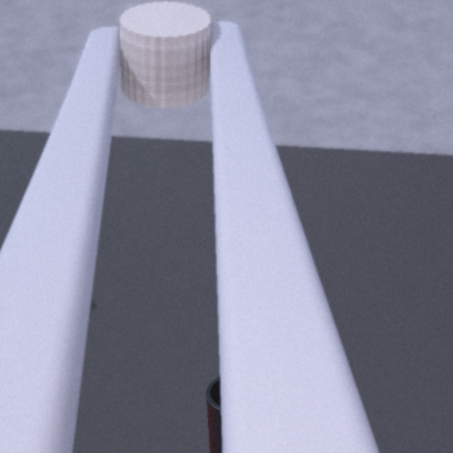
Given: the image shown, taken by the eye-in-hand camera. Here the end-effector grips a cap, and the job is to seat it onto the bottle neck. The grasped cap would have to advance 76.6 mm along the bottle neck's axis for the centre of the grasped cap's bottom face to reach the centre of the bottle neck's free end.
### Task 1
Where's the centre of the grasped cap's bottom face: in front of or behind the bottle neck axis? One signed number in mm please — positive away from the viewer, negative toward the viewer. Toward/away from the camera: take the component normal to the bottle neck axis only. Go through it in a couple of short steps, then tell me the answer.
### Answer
Lower end at [165, 86], bottle neck at [230, 391]
Gap along the axis ≈ 76.6 mm
Pushed straight on, it lands at [189, 412]
Its miss has a component of 17.6 px toward the viewer
Scale that way ≈ 3.69 px/mm
Offset = 17.6 / 3.69 = 4.8 mm
=> -4.8
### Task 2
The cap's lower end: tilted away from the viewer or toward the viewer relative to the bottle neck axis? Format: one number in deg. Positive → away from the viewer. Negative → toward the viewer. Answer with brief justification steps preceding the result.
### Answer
Lower end at [165, 86]
10 mm back along its center line: [165, 35]
If it were straight, that would be at [161, 35]
The difference has a component of 0.0 px away from the viewer
At about 2.34 px/mm, that's 0.0 / 2.34 = 0.0 mm
Its rear end leans asin(0.0 / 10) = 0° that way
=> 0
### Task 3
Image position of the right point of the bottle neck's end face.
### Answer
[254, 389]
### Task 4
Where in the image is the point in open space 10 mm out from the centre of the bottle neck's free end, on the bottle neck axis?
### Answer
[228, 355]
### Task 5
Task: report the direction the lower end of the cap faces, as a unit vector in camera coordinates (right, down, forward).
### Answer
[-0.03, 0.93, 0.36]
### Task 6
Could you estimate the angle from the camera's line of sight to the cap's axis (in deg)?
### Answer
63°
